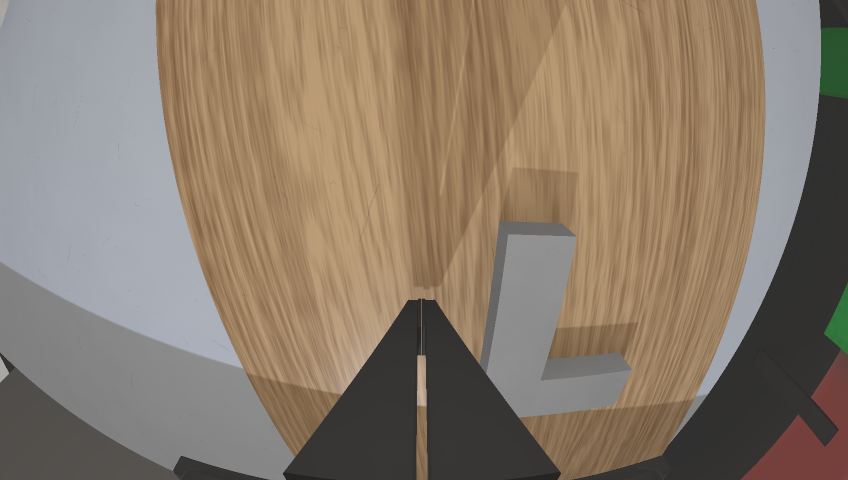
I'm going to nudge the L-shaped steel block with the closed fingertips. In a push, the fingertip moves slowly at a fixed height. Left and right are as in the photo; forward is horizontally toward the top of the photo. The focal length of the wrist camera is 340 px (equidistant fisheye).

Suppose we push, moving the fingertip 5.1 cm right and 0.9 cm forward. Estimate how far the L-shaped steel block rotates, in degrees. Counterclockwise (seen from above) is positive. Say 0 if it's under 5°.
-23

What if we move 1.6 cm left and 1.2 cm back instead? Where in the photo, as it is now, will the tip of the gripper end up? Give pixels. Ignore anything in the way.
[384, 336]
